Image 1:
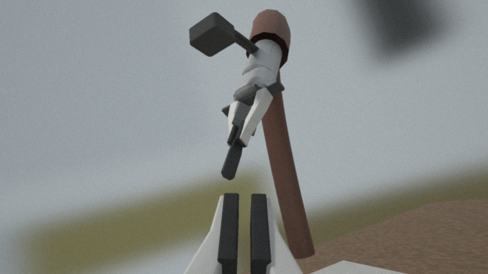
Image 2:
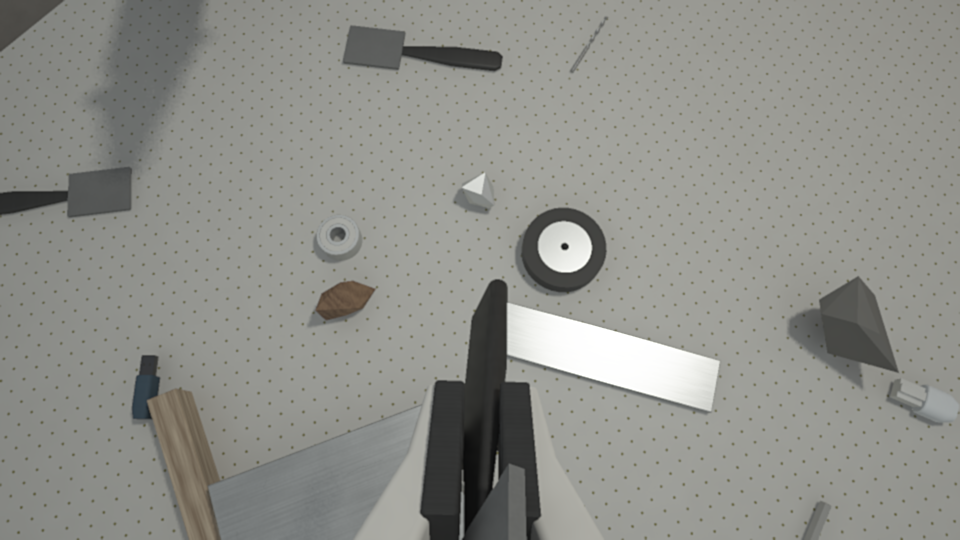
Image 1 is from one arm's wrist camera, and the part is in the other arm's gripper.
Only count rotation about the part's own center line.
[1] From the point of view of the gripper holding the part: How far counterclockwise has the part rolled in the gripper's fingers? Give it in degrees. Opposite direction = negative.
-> -22
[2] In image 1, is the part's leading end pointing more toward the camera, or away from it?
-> Toward
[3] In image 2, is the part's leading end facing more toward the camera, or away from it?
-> Away
